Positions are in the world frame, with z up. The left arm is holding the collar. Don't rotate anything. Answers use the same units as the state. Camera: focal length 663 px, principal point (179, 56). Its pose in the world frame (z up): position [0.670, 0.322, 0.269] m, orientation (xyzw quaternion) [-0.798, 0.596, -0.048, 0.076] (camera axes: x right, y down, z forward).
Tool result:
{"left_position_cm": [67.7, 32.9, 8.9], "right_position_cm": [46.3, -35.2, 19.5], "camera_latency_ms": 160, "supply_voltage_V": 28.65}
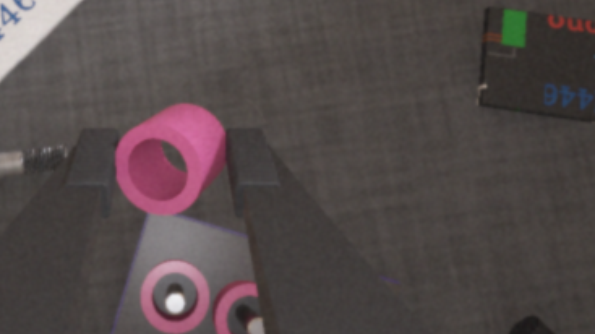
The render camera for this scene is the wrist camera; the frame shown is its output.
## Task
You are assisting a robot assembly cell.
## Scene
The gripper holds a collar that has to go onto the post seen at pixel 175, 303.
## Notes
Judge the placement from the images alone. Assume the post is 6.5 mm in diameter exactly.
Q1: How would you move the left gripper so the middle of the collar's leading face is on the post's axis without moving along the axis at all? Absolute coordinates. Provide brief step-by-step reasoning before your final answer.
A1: Now at [67.7, 32.9, 8.9]
Move by [-4.3, -1.0, 0.4]
x: 67.7 - 4.3 = 63.4
y: 32.9 - 1.0 = 31.9
z: 8.9 + 0.4 = 9.3
Final answer: [63.4, 31.9, 9.3]
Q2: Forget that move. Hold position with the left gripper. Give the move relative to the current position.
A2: [0.0, 0.0, 0.0]
